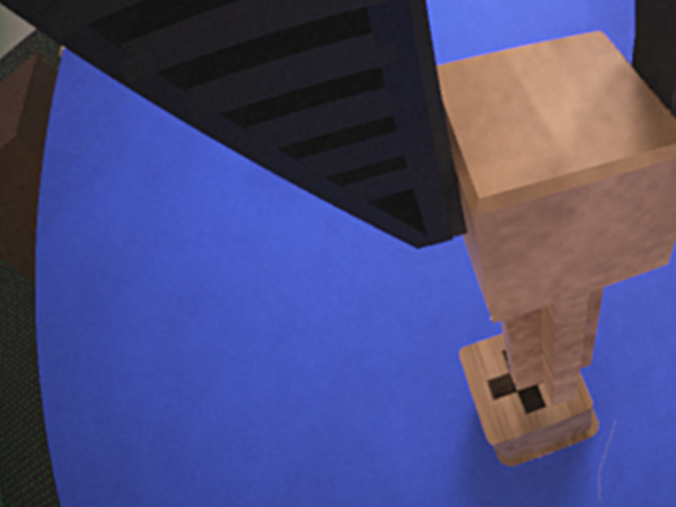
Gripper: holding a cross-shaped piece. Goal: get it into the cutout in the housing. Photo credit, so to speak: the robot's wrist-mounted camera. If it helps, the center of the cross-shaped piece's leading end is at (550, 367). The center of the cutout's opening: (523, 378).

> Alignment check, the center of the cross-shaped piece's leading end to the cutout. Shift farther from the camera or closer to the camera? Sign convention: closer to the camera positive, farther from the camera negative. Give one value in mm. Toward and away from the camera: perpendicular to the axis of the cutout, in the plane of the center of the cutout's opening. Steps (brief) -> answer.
Tip at (550, 367), cutout at (523, 378)
Gap along the axis ≈ 11.5 mm
Pushed straight in, it lands at (553, 381)
Its miss has a component of 11.6 px closer to the camera
Scale that way ≈ 3.92 px/mm
Offset = 11.6 / 3.92 = 3.0 mm
Final answer: -3.0

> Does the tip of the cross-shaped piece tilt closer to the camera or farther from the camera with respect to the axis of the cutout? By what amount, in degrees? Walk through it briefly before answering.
If it were straight, the cross-shaped piece would be seen about 17° from end-on
It's seen about 22° from end-on
Its back end leans 22 - 17 = 5° farther from the camera, so its tip points closer to the camera
Final answer: closer, 5°

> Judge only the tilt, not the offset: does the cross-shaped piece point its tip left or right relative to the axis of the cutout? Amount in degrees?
left, 5°

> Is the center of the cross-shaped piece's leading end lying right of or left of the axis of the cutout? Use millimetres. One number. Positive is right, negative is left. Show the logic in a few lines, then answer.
Tip at (550, 367), cutout at (523, 378)
Gap along the axis ≈ 11.5 mm
Pushed straight in, it lands at (553, 381)
Its miss has a component of 27.4 px right
Scale that way ≈ 4.15 px/mm
Offset = 27.4 / 4.15 = 6.6 mm
Final answer: 6.6

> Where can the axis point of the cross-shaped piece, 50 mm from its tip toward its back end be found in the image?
(550, 231)

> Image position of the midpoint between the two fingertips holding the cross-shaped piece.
(552, 178)

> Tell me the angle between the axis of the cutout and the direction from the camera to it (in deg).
17°

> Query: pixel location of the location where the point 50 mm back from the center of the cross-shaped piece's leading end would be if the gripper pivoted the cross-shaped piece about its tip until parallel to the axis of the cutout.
(526, 259)
